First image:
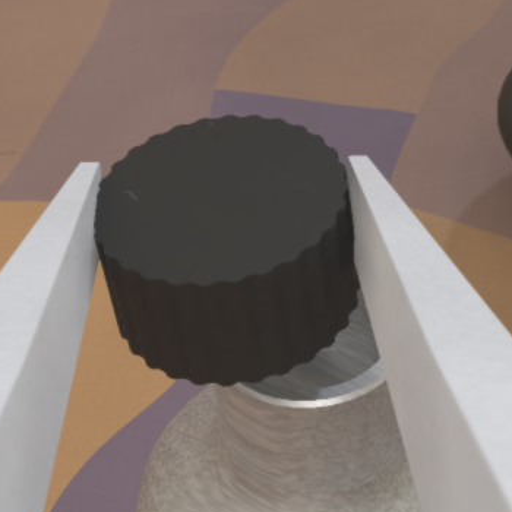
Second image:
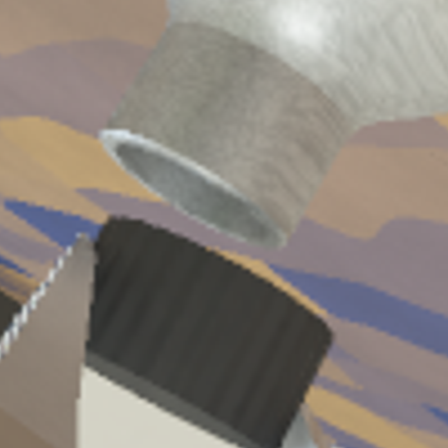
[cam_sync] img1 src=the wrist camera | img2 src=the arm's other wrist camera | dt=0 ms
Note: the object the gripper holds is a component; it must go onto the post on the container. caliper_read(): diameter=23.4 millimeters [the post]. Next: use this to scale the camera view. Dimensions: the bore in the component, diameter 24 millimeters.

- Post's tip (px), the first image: (308, 325)
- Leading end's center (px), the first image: (237, 290)
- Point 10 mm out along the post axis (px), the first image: (302, 259)
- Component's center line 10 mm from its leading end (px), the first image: (224, 223)
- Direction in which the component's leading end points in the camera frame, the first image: [0.14, 0.84, 0.53]
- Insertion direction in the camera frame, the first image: [0.10, 0.85, 0.51]
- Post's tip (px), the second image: (190, 193)
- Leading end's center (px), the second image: (218, 280)
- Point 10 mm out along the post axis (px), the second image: (142, 272)
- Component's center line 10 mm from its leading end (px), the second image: (175, 362)
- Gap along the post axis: 6.3 mm
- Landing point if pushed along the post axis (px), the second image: (247, 230)
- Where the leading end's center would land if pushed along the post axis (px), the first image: (242, 332)

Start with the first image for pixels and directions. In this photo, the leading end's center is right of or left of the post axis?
Left

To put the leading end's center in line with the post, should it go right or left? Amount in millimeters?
Right, 7.5 mm

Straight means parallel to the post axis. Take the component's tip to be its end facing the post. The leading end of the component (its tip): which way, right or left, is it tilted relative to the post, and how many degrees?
Right, 3°

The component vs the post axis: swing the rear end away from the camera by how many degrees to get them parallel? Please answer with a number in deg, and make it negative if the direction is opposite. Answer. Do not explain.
1

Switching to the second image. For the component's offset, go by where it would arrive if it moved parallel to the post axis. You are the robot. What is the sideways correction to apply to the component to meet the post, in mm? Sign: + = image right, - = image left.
-7.4 mm

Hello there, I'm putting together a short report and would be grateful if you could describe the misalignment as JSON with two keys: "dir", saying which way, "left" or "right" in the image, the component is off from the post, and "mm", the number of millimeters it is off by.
{"dir": "right", "mm": 7.4}
